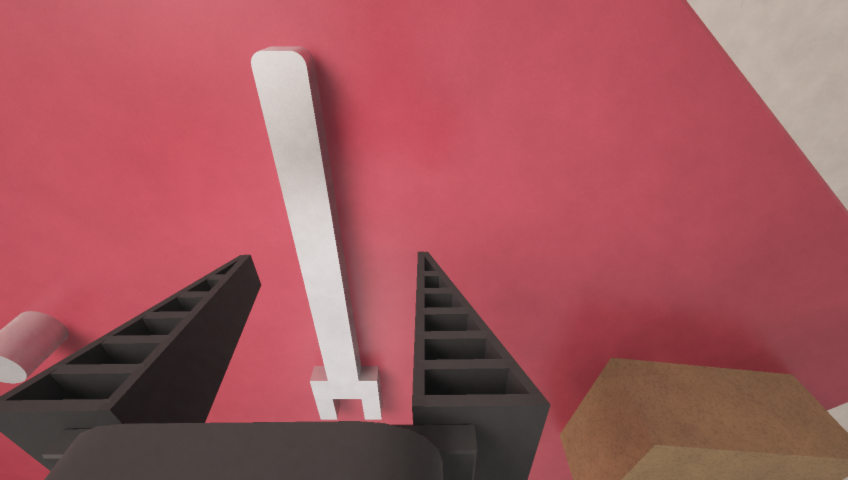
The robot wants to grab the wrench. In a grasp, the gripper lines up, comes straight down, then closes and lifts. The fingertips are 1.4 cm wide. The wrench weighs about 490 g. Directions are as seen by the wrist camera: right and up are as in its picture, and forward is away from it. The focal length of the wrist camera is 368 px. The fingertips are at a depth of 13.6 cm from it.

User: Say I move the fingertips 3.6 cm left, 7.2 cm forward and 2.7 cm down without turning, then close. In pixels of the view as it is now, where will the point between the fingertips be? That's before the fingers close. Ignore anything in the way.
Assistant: [302, 306]

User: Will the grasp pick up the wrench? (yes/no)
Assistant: yes

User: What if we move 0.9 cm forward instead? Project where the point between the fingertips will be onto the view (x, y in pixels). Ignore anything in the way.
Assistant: [342, 267]

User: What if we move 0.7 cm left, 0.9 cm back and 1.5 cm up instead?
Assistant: [311, 227]
